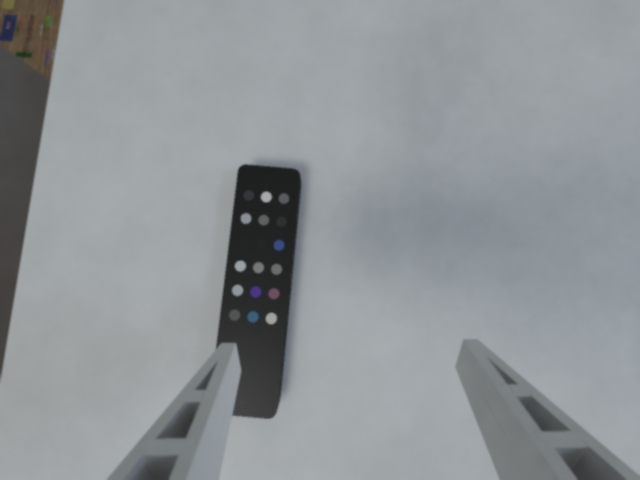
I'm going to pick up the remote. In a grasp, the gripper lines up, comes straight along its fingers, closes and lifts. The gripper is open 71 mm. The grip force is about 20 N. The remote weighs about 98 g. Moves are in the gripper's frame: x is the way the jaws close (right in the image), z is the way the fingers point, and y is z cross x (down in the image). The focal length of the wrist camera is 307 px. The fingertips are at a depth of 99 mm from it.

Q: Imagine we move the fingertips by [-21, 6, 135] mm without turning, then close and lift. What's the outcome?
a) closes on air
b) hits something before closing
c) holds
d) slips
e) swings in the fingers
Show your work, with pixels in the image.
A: Open fingertips: [251, 209] and [351, 208]
Their height above the table: 6 mm
Way in: a finger hits the remote at [243, 228].
Answer: b
